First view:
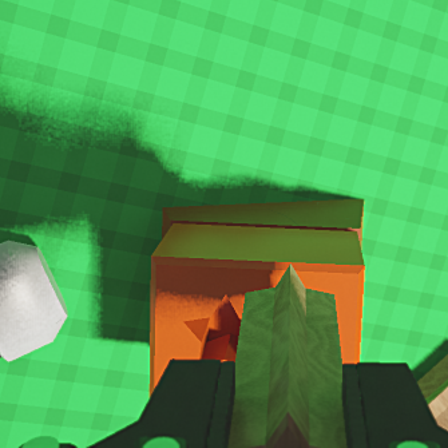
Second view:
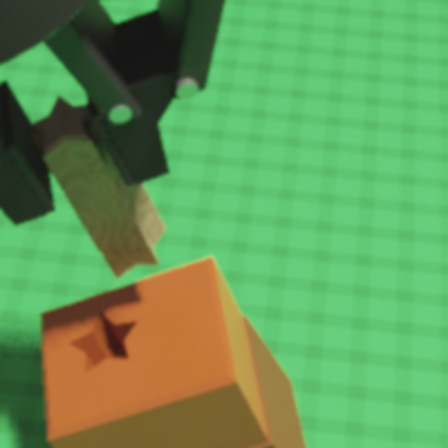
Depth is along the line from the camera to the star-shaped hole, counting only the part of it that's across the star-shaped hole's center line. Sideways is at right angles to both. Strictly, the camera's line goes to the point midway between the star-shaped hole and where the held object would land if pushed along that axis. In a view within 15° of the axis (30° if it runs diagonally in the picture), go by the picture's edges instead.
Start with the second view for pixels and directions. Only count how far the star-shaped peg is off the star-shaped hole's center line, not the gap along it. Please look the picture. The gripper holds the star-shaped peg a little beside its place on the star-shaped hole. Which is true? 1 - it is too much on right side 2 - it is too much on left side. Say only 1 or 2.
1

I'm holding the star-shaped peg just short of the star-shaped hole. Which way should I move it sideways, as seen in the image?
Left.

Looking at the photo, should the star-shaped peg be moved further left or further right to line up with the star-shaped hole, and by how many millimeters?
Further left, 18.6 mm

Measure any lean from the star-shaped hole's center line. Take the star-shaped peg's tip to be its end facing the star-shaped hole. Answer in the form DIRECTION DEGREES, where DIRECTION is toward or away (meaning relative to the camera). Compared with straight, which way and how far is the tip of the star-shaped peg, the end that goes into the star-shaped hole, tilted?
away 5

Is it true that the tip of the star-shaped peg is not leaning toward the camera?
Yes

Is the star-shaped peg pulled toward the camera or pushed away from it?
pushed

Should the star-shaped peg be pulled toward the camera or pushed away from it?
pulled
